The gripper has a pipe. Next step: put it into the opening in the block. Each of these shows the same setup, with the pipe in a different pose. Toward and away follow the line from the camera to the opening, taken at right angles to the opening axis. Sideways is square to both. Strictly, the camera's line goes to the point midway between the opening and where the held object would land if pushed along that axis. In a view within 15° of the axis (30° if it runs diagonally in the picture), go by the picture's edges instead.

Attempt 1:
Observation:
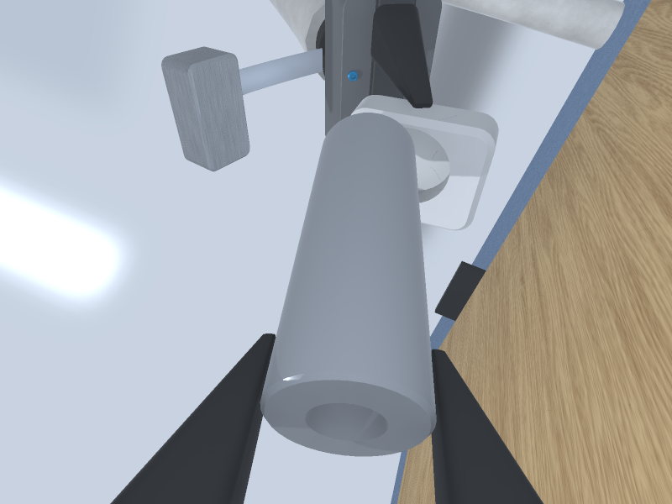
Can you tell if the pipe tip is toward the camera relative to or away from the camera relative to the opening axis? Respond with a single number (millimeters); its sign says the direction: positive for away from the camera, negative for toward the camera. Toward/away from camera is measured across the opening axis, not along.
-6.6
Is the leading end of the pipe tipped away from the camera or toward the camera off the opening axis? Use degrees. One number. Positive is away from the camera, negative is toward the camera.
5
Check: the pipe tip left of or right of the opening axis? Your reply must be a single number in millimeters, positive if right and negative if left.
-15.2
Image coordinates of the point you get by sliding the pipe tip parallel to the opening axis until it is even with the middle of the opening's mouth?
(380, 137)

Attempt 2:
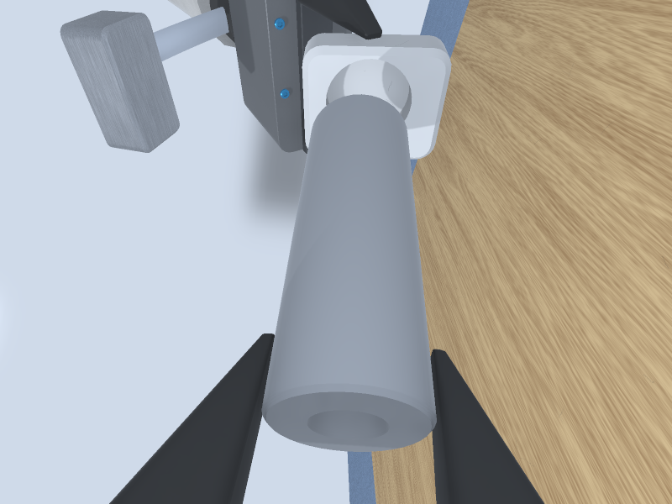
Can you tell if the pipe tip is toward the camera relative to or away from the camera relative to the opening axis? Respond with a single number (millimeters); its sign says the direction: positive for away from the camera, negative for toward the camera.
-0.7
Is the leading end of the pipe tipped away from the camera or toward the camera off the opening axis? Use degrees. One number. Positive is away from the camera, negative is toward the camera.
-2
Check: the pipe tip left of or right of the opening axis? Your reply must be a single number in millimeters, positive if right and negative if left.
-4.4
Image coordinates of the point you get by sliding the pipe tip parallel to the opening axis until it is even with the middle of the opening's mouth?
(357, 102)

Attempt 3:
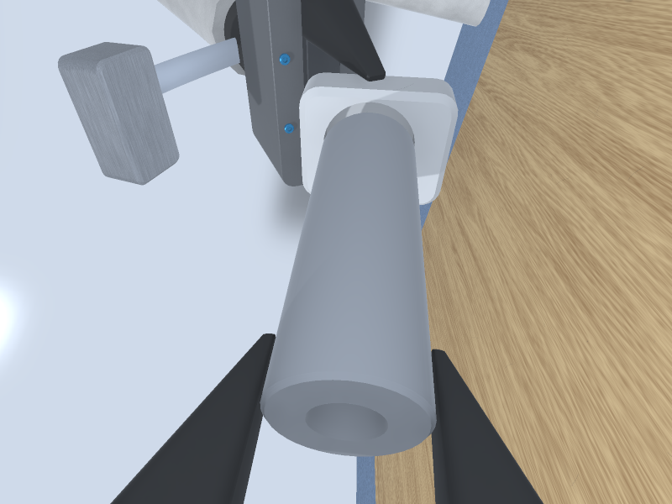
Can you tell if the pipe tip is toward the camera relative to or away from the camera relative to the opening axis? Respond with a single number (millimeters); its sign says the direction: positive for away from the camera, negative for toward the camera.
0.0
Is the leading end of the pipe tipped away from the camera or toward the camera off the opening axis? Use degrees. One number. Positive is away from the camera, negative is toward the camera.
0
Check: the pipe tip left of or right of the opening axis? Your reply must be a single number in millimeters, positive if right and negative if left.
0.0
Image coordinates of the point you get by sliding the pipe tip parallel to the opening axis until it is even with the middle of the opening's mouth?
(368, 146)

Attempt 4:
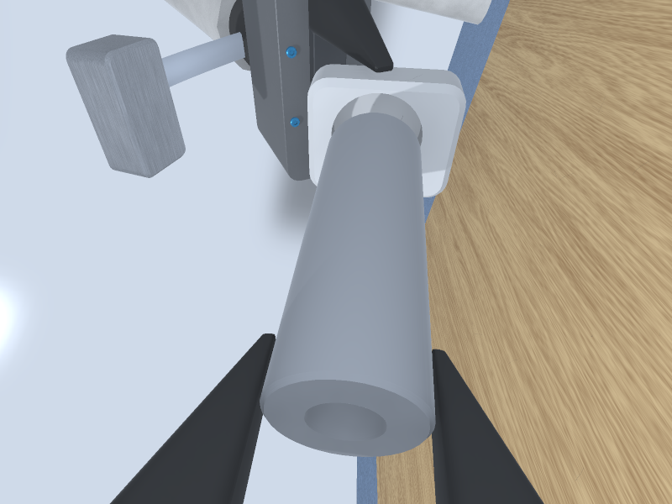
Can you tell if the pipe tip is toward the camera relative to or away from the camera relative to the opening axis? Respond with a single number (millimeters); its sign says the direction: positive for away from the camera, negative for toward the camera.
2.2
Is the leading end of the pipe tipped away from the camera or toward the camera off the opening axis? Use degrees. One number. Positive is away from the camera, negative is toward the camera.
0
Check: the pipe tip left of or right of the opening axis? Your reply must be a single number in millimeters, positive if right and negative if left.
-0.7
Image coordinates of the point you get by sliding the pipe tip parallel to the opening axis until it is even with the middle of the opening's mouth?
(374, 142)

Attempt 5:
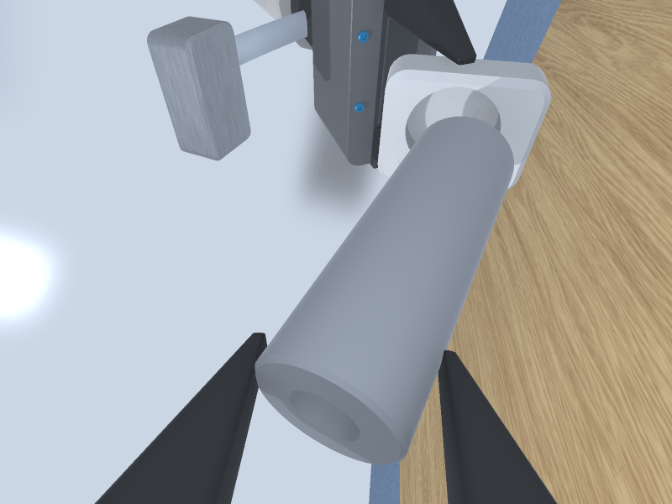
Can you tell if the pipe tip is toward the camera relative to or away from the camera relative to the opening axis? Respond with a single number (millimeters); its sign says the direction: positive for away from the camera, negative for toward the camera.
1.6
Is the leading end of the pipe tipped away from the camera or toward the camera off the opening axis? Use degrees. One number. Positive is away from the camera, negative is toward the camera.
6
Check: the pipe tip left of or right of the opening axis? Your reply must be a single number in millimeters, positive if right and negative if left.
2.9
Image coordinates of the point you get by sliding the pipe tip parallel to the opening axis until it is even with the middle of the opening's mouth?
(459, 134)

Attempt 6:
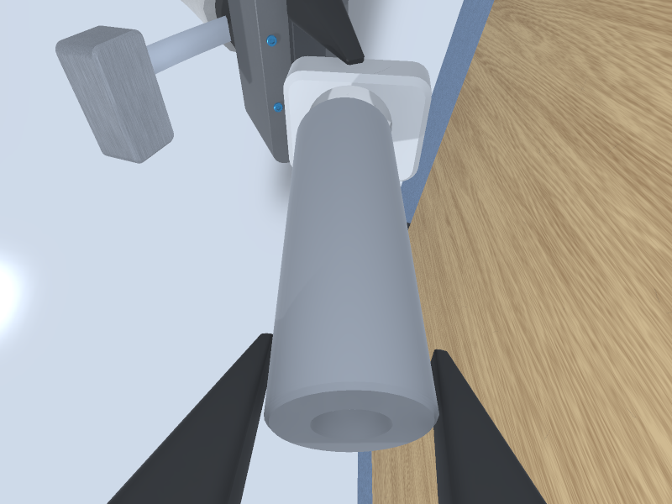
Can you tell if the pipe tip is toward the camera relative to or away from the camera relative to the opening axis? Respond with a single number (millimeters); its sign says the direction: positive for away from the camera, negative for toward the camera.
-6.7
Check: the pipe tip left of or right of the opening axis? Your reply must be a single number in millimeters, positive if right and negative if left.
-1.1
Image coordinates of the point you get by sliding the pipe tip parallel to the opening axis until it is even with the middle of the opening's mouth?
(348, 111)

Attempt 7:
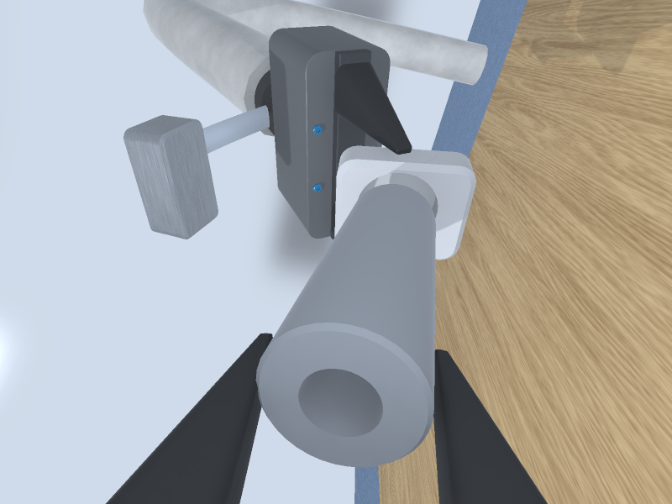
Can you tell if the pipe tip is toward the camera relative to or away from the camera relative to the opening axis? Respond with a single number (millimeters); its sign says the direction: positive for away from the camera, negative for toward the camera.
-1.5
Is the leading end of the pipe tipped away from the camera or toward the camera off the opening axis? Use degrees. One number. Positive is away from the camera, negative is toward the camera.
15
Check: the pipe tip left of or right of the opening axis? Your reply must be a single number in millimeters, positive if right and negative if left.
-2.2
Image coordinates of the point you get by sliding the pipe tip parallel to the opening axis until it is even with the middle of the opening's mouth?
(391, 206)
